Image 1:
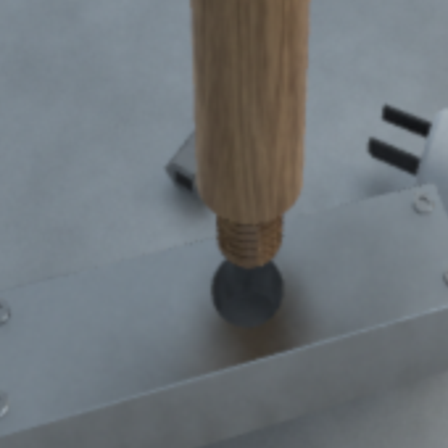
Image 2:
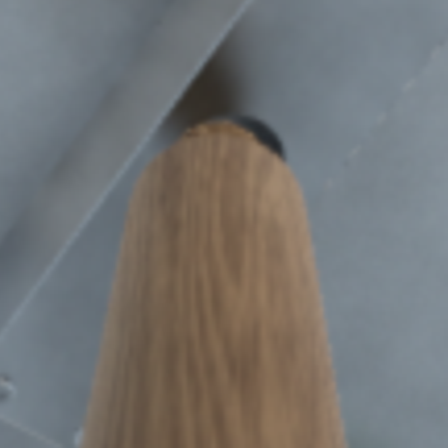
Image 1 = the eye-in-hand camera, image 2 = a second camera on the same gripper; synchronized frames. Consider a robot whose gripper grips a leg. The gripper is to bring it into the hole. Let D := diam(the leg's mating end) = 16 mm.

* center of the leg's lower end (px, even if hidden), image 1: (249, 238)
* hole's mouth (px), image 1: (247, 288)
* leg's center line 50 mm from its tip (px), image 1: (250, 74)
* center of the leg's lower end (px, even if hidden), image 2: (217, 169)
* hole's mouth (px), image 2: (231, 163)
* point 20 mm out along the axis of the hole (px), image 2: (246, 224)
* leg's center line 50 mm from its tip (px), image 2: (215, 317)
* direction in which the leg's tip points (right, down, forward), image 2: [0.06, -0.28, 0.96]
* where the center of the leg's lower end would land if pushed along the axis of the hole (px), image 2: (210, 137)
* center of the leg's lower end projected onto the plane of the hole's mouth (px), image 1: (250, 262)

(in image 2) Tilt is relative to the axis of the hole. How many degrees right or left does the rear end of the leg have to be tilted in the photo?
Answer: 4° right.

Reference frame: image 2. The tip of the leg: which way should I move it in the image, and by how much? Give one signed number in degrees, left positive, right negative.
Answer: 4°

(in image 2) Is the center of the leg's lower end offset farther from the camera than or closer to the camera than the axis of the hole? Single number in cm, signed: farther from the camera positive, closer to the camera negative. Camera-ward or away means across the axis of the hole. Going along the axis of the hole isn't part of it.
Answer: -0.54

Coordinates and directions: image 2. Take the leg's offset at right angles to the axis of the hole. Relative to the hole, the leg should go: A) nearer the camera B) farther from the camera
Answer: B

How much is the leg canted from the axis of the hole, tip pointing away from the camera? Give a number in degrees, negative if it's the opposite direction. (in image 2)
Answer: 9

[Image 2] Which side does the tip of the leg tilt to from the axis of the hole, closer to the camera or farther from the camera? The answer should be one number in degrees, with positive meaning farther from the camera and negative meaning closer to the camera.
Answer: 9
